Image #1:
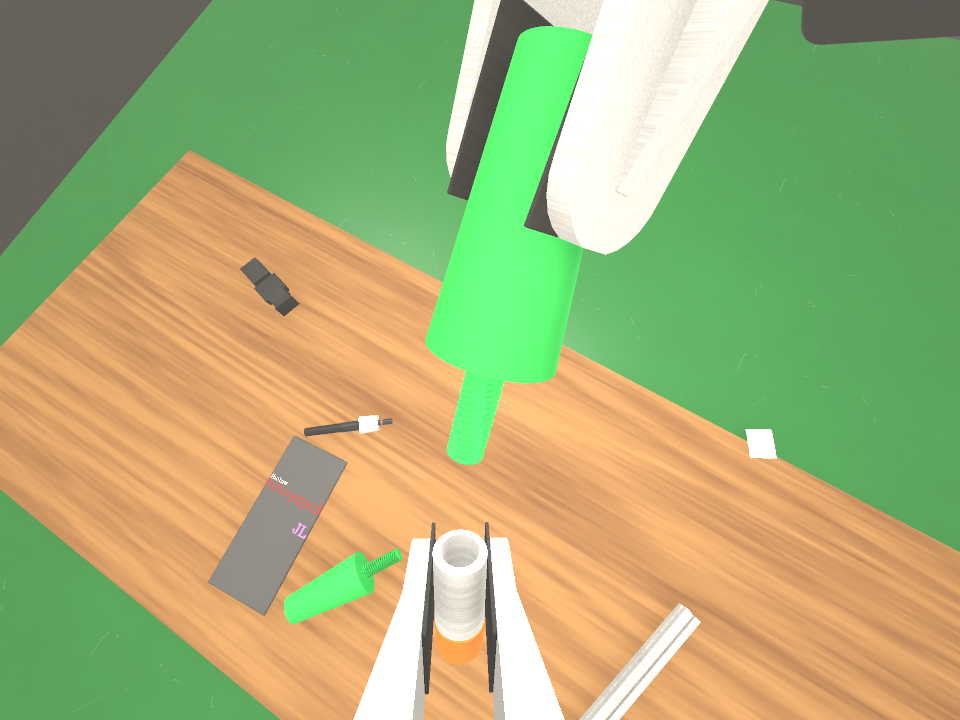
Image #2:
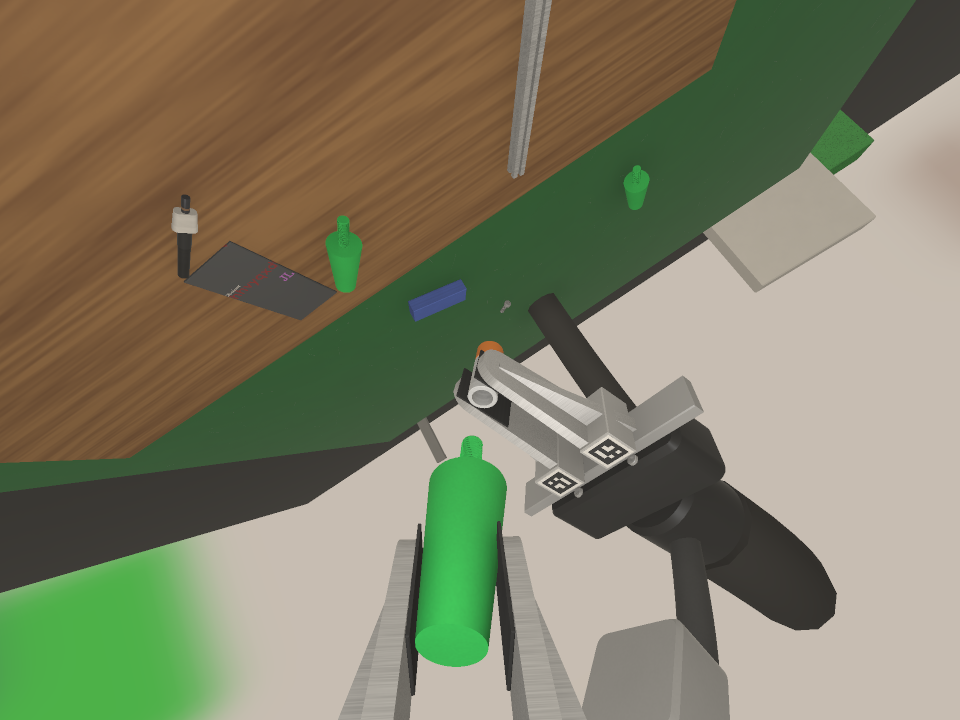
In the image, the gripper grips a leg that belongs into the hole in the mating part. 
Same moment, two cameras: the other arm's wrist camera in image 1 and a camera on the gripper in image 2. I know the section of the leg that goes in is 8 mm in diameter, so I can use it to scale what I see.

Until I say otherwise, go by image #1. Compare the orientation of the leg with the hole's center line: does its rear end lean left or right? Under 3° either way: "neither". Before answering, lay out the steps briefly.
Tip at [464, 454]
50 mm back along its center line: [531, 201]
If it were straight, that would be at [467, 192]
The difference has a component of 65.3 px right
At about 6.26 px/mm, that's 65.3 / 6.26 = 10.4 mm
Its rear end leans asin(10.4 / 50) = 12° that way, so its tip points left
Final answer: Right
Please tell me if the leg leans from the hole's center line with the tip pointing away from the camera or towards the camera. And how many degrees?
Towards, 4°
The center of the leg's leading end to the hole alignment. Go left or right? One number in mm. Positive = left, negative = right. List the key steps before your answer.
Tip at [464, 454], hole at [460, 550]
Gap along the axis ≈ 26.9 mm
Pushed straight in, it lands at [463, 545]
Its miss has a component of 3.1 px right
Scale that way ≈ 4.23 px/mm
Offset = 3.1 / 4.23 = 0.7 mm
Final answer: +0.7
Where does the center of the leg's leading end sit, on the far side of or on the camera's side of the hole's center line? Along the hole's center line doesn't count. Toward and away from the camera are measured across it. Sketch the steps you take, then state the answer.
Image #1: tip at [464, 454], hole at [460, 550]
Image #2: tip at [472, 443], hole at [482, 397]
Let g be the gap along the axis, d the offset away from image #1's camera, and s the offset to the right in image #1
s ≈ 0.7 mm
In image #1 it looks 18.3 mm out along the axis: 0.64 g + 0.77 d = 18.3
In image #2 it looks 17.4 mm out along the axis: 0.68 g - 0.35 d - 0.64 s = 17.4
Solving: g = 27.0 mm, d = 1.4 mm
Final answer: Far side
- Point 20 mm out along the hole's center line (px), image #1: [460, 484]
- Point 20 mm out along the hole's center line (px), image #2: [476, 432]
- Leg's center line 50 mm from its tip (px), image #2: [460, 562]
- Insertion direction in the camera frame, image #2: [0.13, -0.61, 0.78]
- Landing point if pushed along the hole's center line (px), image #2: [480, 395]
